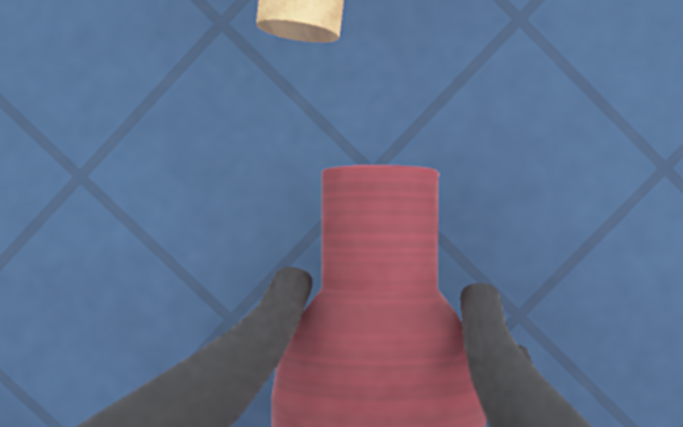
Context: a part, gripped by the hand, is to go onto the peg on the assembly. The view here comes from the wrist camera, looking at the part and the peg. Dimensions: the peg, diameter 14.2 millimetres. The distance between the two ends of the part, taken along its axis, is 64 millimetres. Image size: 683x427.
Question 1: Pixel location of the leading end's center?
(380, 170)
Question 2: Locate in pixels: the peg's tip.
(298, 31)
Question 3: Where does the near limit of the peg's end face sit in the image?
(296, 21)
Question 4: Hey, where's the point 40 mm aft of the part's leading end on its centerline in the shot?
(379, 396)
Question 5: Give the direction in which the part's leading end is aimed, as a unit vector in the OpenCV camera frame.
[0.01, -1.00, -0.08]
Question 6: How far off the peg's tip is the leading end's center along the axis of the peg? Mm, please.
22 mm
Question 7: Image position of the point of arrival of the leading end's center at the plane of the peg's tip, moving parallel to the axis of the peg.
(396, 45)
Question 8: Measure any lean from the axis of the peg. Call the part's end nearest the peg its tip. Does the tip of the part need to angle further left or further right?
Further right
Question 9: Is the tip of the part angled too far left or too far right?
Too far left
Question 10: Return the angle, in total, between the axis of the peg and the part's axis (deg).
7.2 degrees
